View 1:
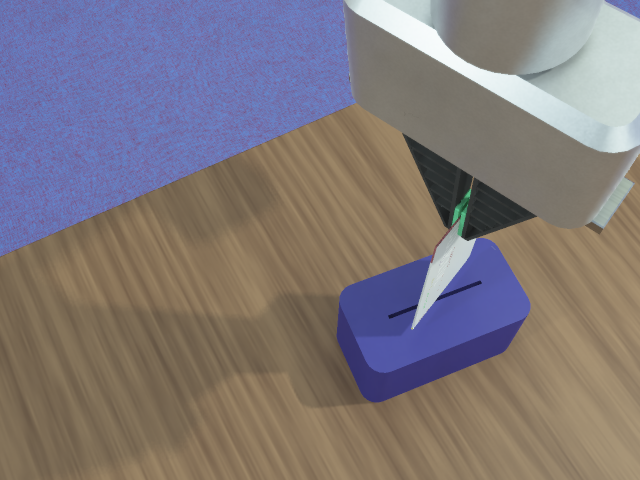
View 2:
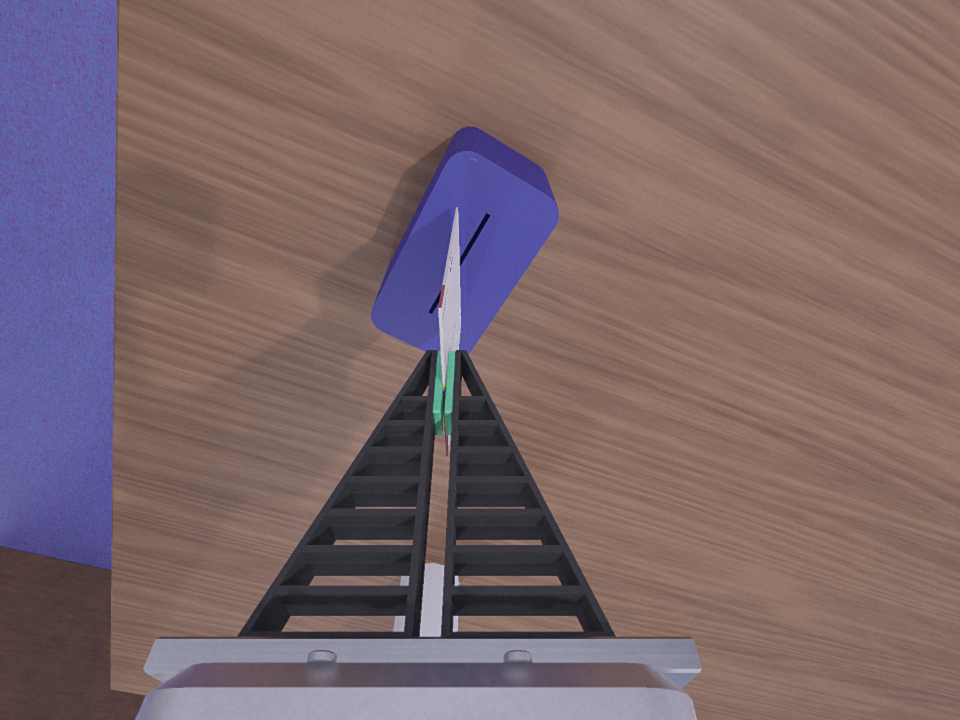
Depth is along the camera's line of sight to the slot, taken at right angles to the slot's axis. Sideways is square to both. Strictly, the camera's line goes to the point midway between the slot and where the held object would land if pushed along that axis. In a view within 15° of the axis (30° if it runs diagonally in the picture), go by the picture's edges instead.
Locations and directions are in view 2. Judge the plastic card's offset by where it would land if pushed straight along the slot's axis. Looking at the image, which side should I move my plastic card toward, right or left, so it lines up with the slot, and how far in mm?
Left, 1 mm
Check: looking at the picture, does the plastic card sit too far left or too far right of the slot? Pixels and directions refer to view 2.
Too far right
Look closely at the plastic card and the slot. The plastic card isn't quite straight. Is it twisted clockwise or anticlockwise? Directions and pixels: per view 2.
anticlockwise
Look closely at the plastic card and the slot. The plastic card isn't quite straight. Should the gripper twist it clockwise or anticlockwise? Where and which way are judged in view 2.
clockwise
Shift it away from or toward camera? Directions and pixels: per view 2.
Away
